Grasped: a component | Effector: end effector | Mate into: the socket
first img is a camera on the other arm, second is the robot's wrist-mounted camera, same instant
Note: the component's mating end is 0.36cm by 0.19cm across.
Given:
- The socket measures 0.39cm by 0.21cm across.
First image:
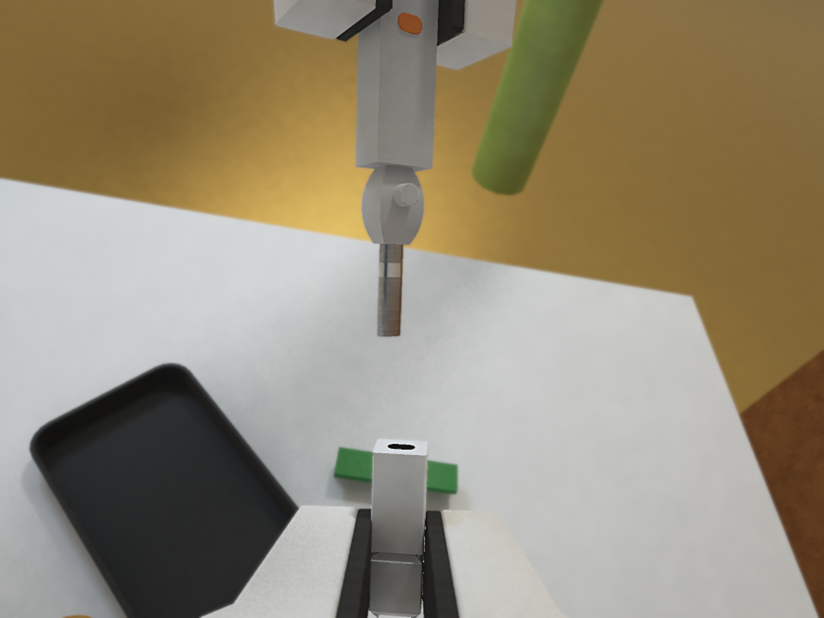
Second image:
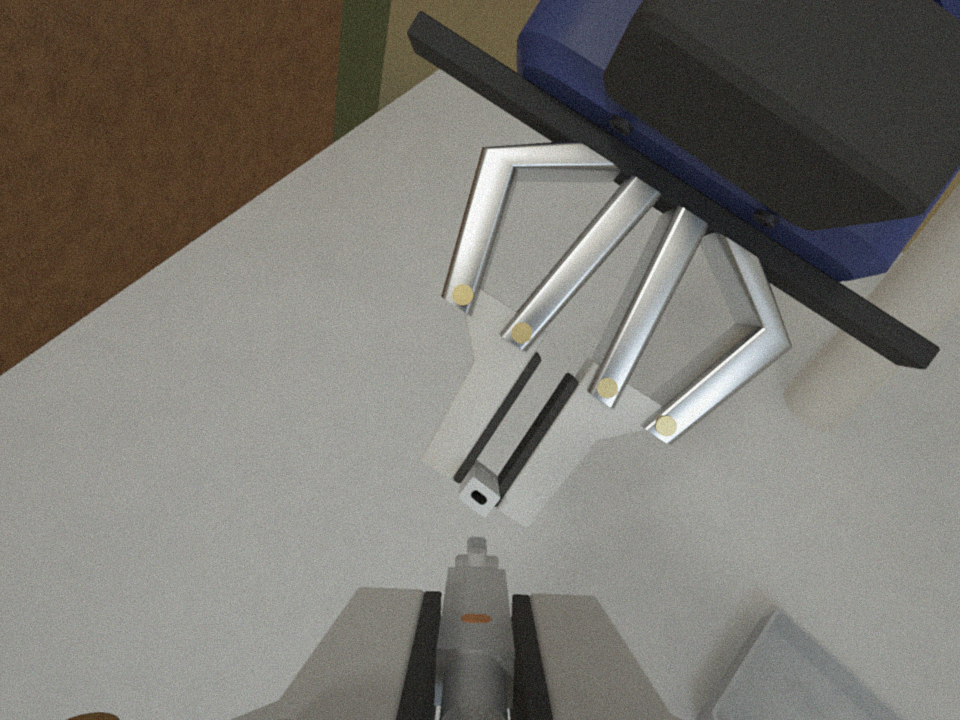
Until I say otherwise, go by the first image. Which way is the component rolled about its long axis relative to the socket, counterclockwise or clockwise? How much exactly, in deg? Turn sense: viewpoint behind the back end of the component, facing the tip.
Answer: 35° counterclockwise
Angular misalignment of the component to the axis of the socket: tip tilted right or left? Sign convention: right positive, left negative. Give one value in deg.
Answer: 0
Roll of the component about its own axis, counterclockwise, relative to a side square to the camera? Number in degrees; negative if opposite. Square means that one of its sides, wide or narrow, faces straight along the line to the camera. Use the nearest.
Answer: 29
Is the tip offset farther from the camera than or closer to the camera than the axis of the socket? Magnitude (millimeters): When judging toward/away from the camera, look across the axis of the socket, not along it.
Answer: 4 mm farther
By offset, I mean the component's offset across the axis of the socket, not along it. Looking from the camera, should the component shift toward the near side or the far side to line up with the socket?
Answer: Near side
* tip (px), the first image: (388, 335)
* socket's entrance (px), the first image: (401, 446)
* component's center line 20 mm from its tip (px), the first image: (393, 193)
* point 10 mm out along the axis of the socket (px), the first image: (403, 375)
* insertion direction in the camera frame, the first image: [-0.03, 0.99, 0.11]
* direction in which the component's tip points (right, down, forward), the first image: [-0.03, 0.99, 0.11]
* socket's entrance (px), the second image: (478, 497)
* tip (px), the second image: (476, 541)
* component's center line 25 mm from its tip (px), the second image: (475, 593)
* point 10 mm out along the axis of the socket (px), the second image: (478, 509)
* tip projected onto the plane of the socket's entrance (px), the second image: (477, 519)
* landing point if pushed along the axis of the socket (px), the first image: (385, 436)
